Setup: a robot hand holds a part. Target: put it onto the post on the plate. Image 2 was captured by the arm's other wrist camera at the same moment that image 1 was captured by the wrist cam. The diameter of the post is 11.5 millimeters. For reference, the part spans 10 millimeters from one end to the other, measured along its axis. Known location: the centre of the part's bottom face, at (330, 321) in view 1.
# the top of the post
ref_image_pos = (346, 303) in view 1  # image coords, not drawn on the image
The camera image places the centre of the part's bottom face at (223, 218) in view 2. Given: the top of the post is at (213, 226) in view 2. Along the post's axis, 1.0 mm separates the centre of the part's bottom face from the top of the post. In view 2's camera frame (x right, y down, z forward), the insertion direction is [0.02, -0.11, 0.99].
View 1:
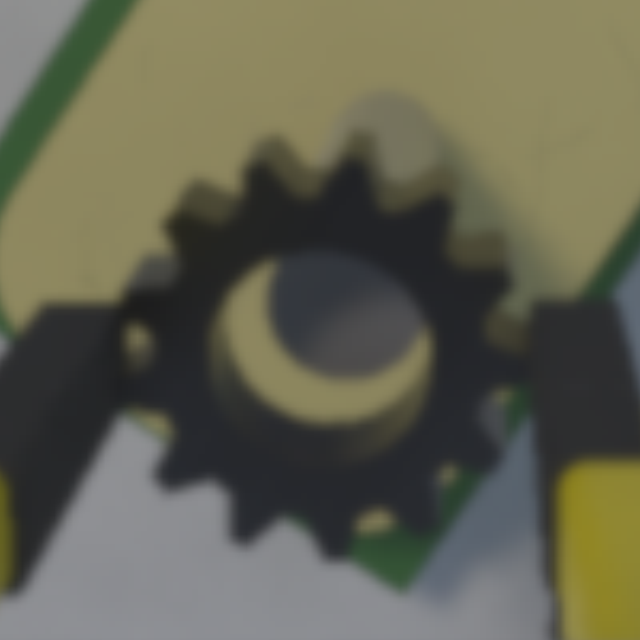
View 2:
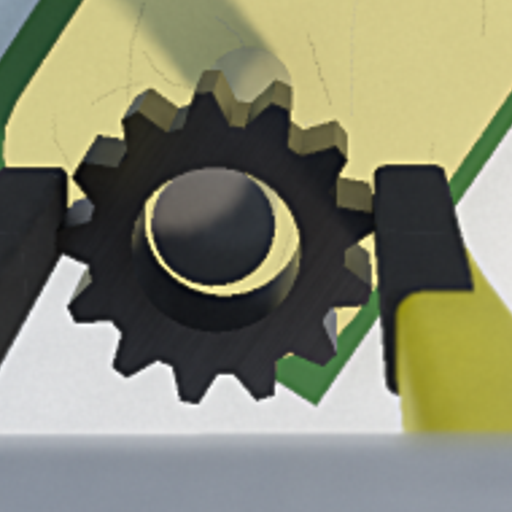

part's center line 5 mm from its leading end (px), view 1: (325, 341)
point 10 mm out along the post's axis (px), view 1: (336, 342)
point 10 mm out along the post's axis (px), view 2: (204, 260)
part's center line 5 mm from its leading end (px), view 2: (219, 234)
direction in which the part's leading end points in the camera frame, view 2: [0.02, -0.11, 0.99]
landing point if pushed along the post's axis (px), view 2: (224, 215)
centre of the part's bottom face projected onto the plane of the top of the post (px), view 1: (331, 317)
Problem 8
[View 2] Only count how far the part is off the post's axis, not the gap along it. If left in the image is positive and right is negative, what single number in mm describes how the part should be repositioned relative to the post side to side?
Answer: +0.7 mm
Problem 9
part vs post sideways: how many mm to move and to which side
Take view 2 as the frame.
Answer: 0.7 mm, left
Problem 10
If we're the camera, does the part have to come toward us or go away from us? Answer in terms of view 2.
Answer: away from us
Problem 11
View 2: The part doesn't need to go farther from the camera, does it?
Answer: Yes, it does.
